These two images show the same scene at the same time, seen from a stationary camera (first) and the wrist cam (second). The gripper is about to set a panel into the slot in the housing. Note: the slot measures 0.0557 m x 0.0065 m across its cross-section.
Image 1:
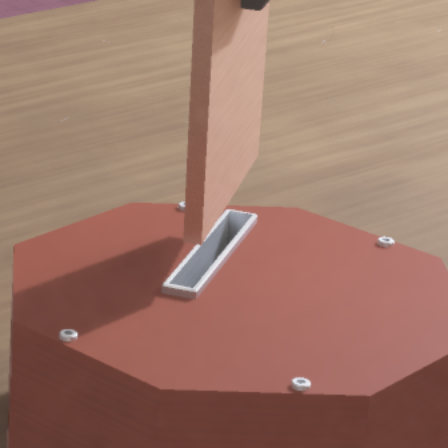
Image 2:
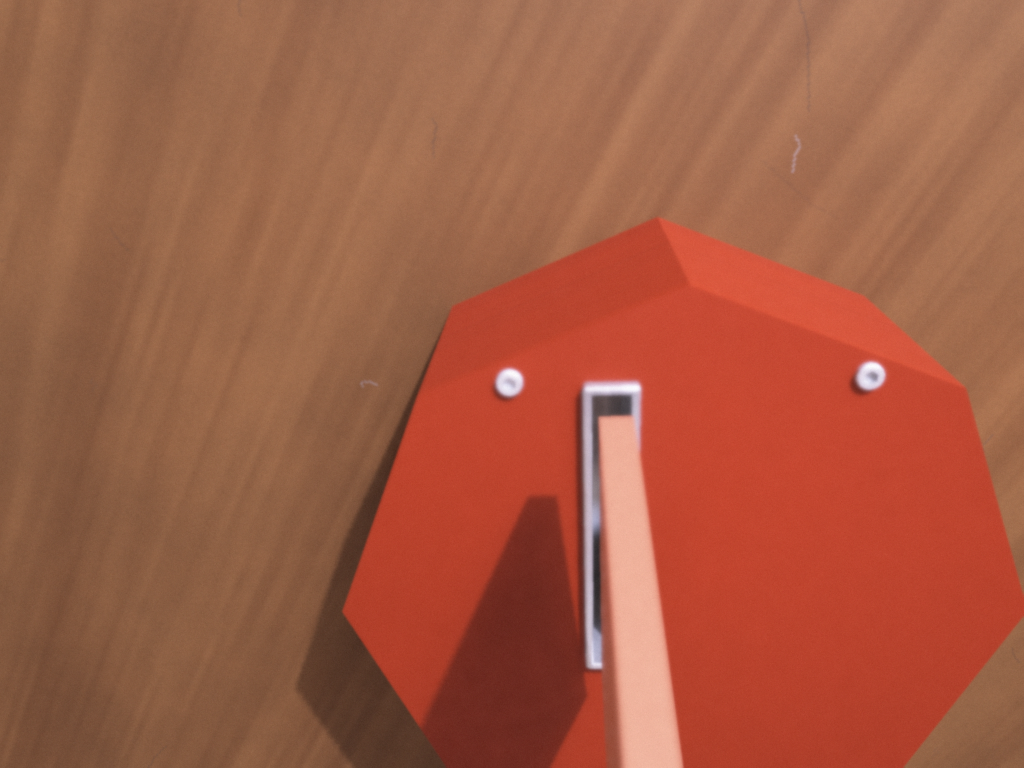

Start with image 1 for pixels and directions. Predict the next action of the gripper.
Tilt the panel's tail end 7° away from the camera, pivoting on its leading end. Move the panel 1 mm left and 5 mm toward the camera. Then push it straight in.
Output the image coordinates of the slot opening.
(212, 247)
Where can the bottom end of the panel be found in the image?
(222, 197)
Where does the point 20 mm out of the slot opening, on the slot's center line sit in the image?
(218, 177)
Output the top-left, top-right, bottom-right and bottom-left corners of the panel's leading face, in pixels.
(241, 153), (258, 156), (201, 245), (183, 242)
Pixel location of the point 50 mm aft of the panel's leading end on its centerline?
(232, 20)
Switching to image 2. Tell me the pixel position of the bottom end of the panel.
(616, 558)
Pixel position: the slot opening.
(611, 540)
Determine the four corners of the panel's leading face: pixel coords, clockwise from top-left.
(599, 416), (634, 415), (630, 674), (601, 674)
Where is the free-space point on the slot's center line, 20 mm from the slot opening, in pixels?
(618, 617)
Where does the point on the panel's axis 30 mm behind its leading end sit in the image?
(629, 725)
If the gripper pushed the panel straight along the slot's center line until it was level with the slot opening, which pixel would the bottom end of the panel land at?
(611, 515)
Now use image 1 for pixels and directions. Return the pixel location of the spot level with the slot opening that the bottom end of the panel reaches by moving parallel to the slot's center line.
(218, 240)
